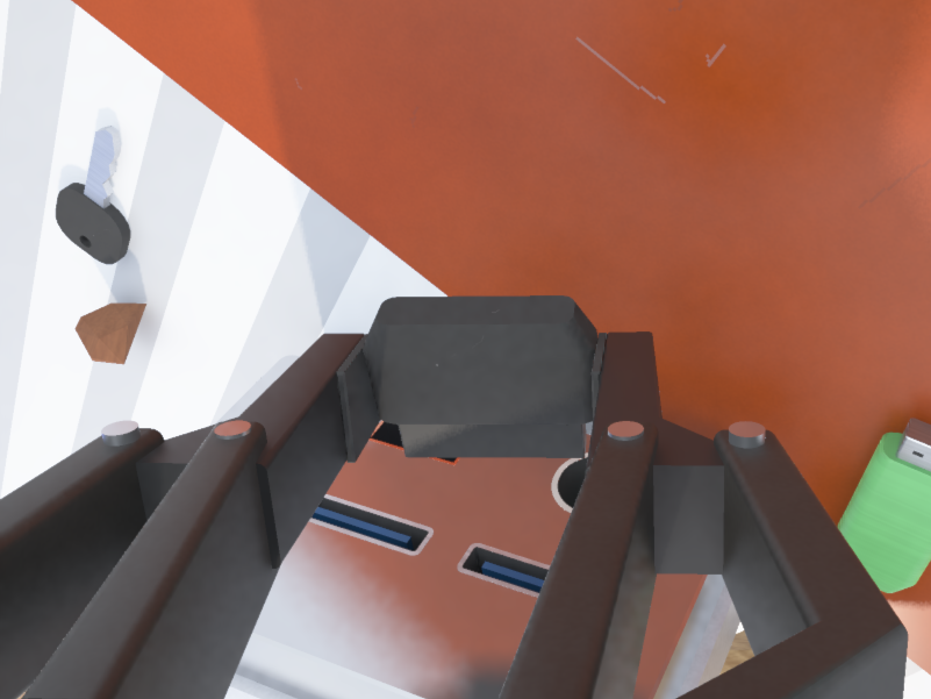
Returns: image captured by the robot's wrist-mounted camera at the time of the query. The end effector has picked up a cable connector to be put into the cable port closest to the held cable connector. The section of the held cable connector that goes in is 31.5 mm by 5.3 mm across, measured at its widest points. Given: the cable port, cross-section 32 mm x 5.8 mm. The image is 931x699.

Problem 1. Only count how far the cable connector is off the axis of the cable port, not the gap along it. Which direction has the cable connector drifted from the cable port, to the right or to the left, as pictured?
It has drifted to the left.
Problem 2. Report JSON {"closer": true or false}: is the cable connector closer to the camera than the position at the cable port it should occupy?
{"closer": false}
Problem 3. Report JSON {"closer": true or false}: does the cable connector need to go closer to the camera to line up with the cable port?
{"closer": true}
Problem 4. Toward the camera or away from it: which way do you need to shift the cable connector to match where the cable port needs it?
Toward
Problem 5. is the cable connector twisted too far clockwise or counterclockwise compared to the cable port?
counterclockwise
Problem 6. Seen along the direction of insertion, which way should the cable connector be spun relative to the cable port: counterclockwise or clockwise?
It should be spun clockwise.
